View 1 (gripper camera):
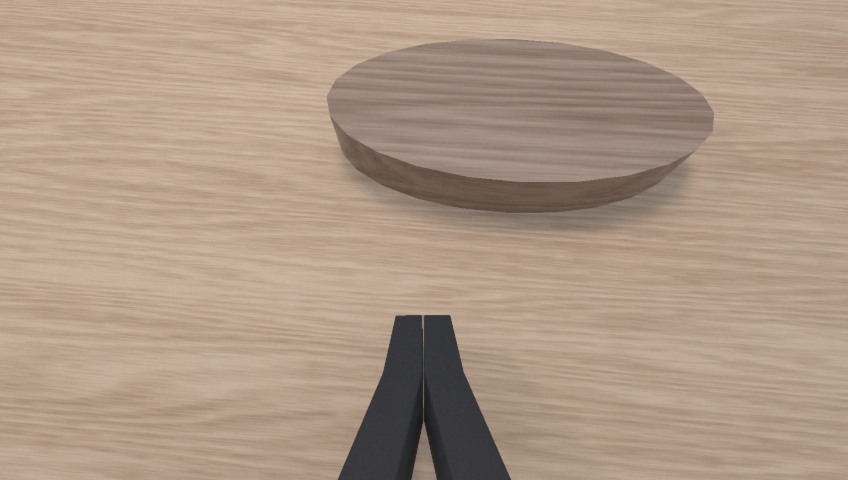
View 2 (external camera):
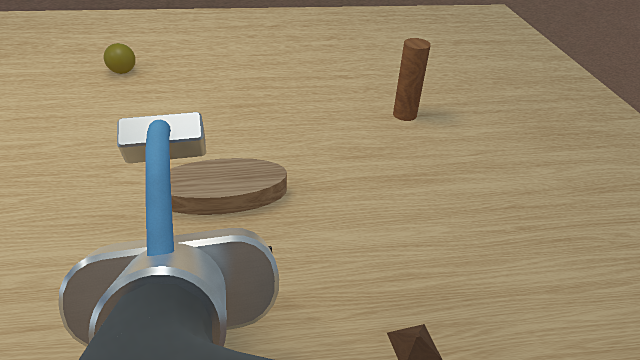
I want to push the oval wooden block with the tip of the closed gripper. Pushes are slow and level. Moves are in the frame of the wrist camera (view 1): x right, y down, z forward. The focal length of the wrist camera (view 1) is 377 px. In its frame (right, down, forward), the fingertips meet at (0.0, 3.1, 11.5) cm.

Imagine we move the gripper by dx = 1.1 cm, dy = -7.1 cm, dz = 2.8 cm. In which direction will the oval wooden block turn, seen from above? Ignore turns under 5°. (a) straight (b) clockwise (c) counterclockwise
b
